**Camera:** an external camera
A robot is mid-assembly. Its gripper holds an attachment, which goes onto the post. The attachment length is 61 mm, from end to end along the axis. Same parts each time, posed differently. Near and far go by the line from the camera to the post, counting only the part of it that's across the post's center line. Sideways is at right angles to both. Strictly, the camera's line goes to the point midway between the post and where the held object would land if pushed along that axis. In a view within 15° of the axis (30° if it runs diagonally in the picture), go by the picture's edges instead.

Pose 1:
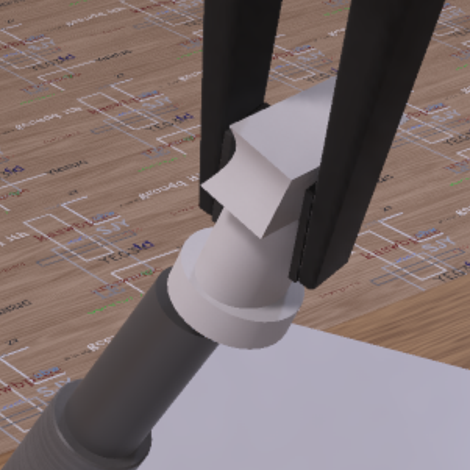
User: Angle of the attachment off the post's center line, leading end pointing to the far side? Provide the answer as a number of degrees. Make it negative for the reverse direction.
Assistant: -2
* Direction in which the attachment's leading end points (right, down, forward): [-0.32, 0.69, 0.65]

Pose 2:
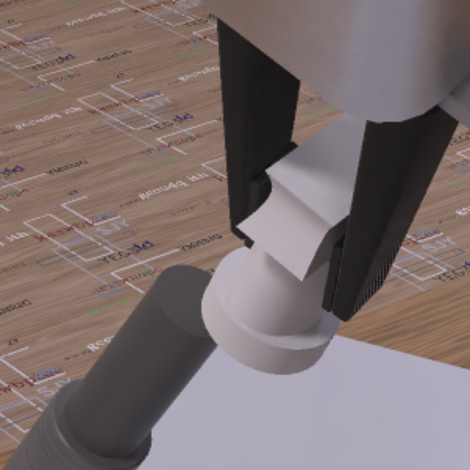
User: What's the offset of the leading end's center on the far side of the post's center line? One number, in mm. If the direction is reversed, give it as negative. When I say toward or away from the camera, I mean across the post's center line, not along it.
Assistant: -5
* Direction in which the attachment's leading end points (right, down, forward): [-0.29, 0.64, 0.71]

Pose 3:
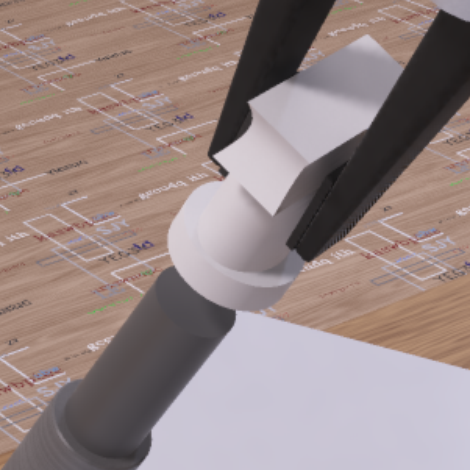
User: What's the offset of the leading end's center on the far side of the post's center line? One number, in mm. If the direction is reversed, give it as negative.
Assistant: 0
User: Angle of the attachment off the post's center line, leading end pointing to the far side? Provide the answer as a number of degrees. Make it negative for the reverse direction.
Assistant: 2
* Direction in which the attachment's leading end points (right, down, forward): [-0.37, 0.60, 0.71]

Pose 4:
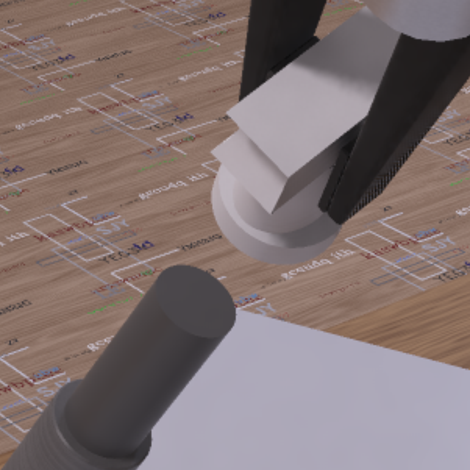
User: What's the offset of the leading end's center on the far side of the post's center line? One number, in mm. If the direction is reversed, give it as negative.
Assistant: 6
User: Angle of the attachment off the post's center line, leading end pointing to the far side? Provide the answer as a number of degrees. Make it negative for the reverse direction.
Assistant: 23
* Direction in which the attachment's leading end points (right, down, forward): [-0.13, 0.40, 0.91]

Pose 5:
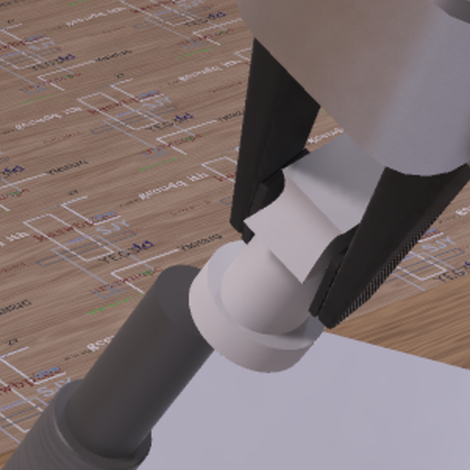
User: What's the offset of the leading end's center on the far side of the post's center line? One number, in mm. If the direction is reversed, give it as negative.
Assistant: -5
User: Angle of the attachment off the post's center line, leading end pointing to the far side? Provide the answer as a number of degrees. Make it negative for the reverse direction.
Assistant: 1
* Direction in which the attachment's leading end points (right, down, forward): [-0.41, 0.59, 0.70]

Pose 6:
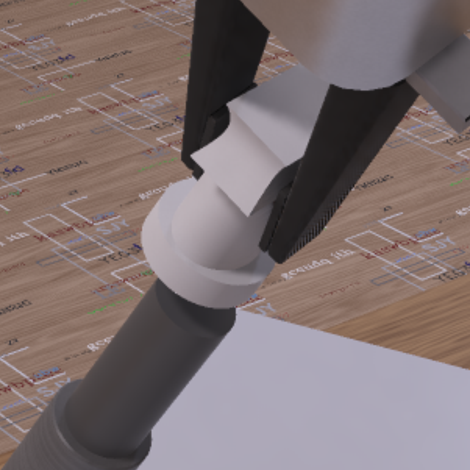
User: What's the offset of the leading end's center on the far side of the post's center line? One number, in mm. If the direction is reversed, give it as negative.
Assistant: 2
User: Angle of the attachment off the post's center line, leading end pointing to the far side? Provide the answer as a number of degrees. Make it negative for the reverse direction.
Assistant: 1
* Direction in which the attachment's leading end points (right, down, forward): [-0.40, 0.58, 0.71]
